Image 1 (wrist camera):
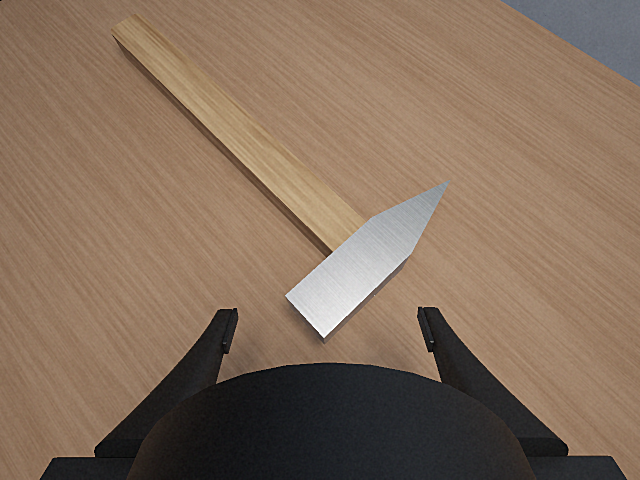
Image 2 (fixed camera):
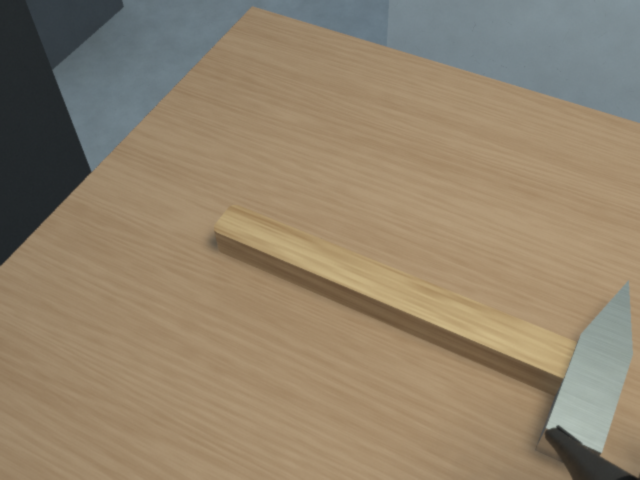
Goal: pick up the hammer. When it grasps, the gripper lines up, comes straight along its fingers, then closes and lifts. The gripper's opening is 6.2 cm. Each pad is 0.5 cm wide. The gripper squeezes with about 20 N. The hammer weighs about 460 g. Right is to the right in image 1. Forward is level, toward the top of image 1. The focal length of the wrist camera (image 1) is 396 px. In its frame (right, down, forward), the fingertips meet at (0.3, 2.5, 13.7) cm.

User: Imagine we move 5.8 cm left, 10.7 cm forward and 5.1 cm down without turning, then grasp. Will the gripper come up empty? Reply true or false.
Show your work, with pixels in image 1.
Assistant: Open fingertips: (169, 141) and (278, 140)
Their height above the table: 1.5 cm
Way in: a finger hits the hammer at (277, 147).
Answer: true

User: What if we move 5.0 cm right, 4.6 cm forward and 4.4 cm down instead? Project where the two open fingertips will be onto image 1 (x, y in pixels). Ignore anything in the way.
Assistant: (365, 236) and (492, 235)

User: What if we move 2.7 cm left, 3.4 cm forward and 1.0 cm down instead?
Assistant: (182, 234) and (335, 232)
